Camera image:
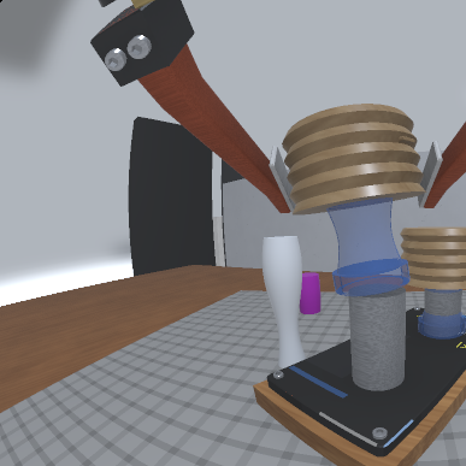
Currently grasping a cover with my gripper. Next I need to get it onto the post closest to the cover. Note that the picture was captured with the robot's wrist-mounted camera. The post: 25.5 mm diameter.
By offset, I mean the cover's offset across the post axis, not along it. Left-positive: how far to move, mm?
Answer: -1.9 mm
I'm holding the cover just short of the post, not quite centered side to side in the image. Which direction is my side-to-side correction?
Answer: Rightward.
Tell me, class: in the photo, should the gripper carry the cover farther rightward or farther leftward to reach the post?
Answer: It should carry it farther rightward.
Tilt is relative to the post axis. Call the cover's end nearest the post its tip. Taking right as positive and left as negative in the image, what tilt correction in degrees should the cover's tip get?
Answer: -7°
